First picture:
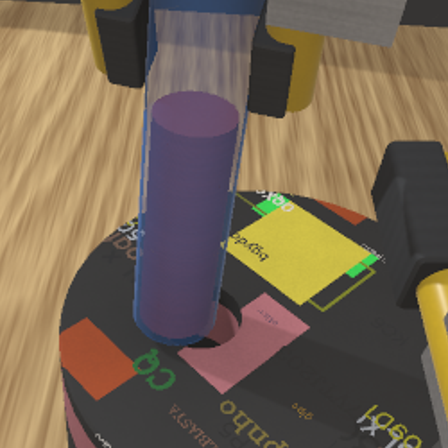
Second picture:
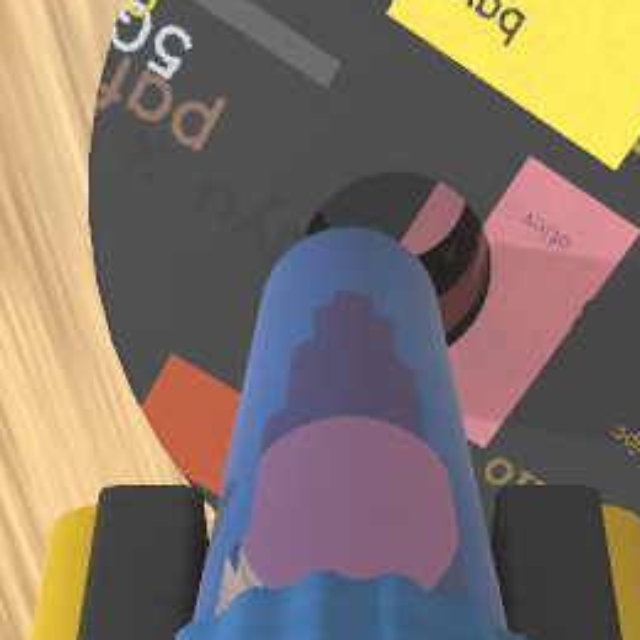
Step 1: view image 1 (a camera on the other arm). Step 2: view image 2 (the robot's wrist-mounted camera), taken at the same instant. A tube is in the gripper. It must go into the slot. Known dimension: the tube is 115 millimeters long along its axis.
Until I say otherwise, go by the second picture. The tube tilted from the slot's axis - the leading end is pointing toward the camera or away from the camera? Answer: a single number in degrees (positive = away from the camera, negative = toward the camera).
1
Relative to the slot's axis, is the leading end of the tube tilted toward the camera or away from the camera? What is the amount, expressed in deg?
1° away
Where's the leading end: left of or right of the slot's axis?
left
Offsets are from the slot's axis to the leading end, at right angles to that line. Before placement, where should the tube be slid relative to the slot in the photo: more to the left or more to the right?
It should be slid more to the right.
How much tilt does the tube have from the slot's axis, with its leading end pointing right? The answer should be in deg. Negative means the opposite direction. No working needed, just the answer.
-1
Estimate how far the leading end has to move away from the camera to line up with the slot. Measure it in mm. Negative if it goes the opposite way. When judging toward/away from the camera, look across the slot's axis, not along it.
-5.0
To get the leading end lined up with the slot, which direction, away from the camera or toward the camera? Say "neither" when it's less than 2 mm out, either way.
toward
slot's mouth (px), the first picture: [198, 314]
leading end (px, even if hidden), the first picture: [174, 316]
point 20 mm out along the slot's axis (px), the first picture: [203, 261]
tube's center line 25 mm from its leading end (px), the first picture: [181, 247]
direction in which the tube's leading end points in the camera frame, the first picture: [-0.07, 0.77, 0.63]
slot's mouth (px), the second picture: [394, 271]
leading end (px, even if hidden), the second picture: [349, 315]
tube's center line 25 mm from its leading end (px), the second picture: [349, 378]
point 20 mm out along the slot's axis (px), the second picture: [396, 319]
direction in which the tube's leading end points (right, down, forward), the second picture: [0.00, -0.48, 0.88]
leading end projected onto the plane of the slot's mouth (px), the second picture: [349, 309]
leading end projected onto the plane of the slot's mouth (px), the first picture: [173, 322]
